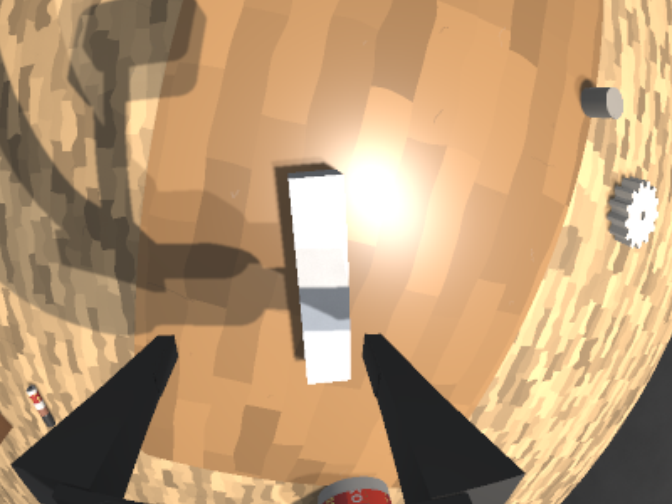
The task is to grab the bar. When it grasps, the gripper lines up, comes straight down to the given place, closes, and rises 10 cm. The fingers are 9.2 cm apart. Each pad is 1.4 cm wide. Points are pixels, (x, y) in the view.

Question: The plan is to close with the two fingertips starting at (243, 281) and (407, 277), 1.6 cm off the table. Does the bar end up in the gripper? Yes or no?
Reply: Yes
